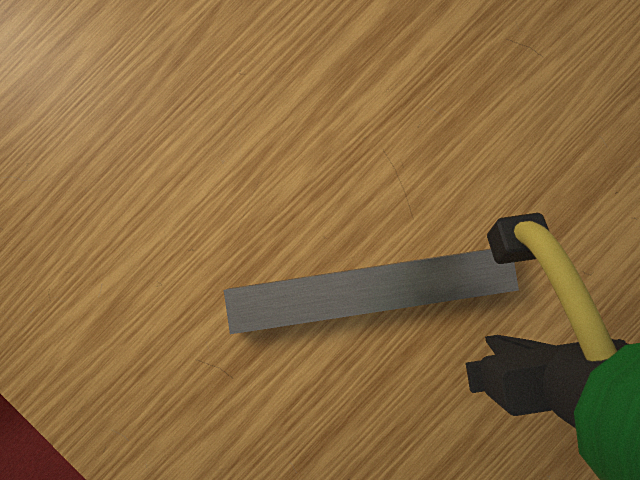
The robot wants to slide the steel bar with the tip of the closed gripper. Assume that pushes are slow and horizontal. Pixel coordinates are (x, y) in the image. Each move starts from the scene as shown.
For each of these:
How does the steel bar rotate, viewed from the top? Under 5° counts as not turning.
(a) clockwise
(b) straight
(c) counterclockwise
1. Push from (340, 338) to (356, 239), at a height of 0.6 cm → a
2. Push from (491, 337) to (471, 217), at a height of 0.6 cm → c
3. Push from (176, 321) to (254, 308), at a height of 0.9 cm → b
